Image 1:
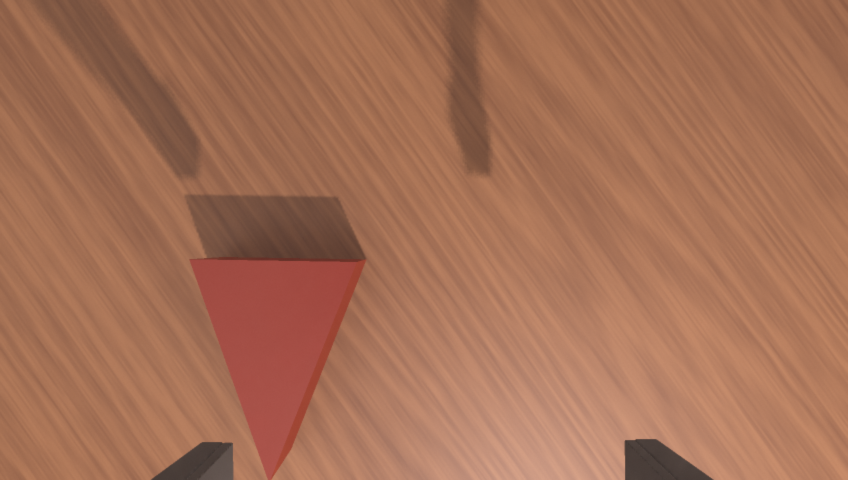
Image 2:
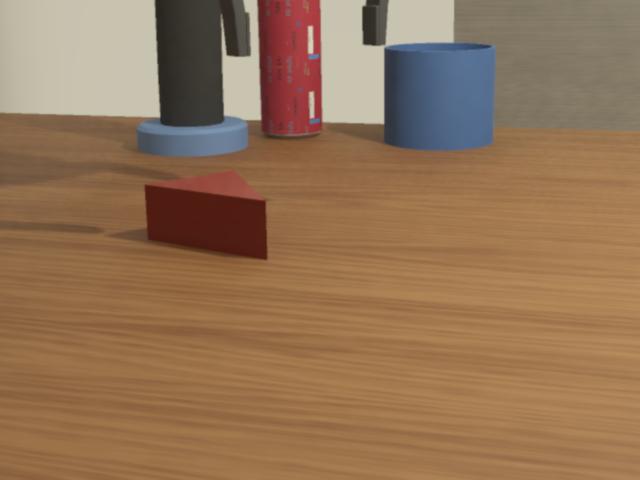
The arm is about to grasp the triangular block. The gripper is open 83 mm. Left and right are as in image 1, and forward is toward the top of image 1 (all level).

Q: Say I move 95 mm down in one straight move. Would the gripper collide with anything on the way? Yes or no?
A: Yes

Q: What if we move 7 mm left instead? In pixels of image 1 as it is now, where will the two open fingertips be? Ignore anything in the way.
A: [203, 469] and [593, 467]

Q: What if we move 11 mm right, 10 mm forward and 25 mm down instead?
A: [311, 393] and [634, 390]
